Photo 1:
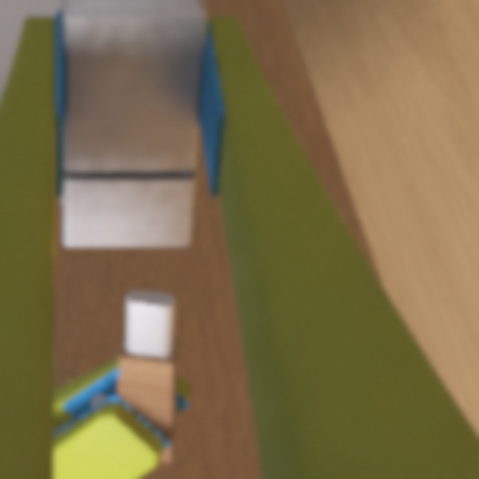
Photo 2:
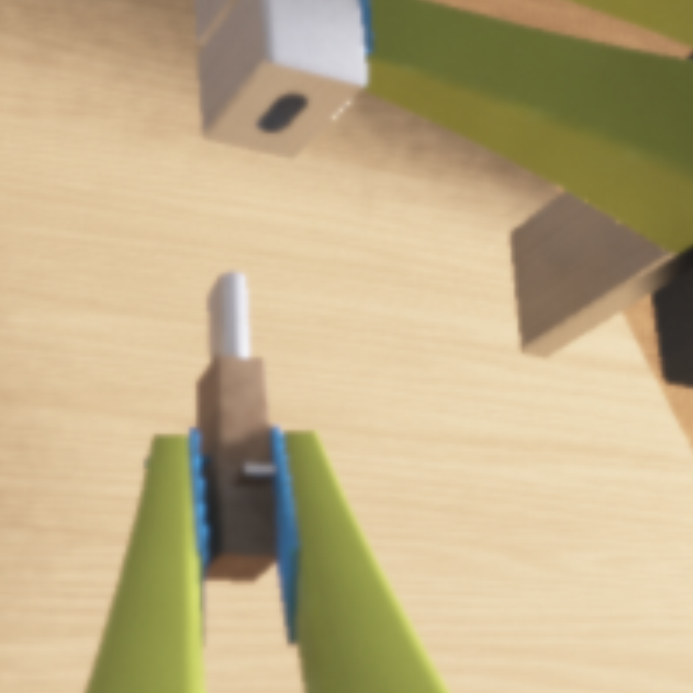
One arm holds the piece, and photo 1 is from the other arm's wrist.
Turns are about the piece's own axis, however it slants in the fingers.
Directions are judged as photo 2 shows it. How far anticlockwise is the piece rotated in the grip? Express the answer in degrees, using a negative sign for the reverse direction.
-14
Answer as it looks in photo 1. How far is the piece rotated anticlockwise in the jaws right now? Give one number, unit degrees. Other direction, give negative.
14
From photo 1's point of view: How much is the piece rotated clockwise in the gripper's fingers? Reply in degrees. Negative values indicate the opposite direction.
-14
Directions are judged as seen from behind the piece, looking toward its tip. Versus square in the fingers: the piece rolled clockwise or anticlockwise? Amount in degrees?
14° clockwise
